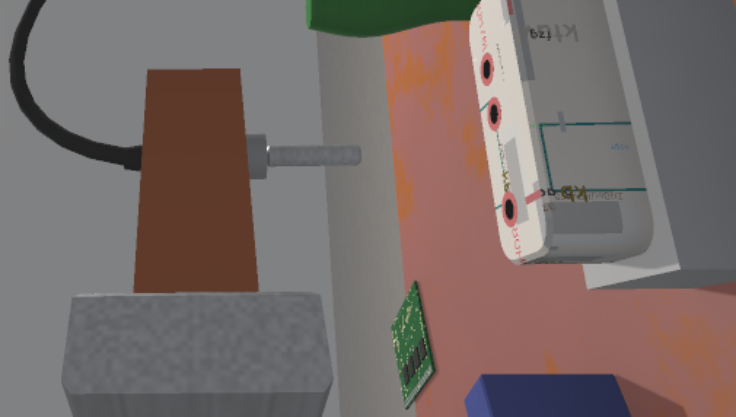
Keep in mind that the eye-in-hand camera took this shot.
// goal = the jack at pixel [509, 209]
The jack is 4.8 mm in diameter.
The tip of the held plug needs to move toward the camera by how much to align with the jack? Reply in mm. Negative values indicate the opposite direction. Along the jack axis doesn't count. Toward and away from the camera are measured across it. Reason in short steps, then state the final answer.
Leading end at (360, 154), jack at (509, 209)
Gap along the axis ≈ 38.9 mm
Pushed straight in, it lands at (568, 151)
Its miss has a component of 61.7 px toward the camera
Scale that way ≈ 2.24 px/mm
Offset = 61.7 / 2.24 = 27.5 mm
So: -27.5
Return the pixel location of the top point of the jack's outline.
(509, 198)
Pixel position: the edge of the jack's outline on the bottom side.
(510, 220)
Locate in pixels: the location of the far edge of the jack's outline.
(505, 209)
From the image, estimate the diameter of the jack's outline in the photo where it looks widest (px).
21 px
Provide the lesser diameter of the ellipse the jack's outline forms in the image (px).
9 px
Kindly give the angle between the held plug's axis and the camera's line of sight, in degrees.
78°
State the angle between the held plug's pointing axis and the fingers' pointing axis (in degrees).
91°
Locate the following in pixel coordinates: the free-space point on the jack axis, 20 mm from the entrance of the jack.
(420, 210)
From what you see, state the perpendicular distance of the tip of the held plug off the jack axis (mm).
30.0 mm
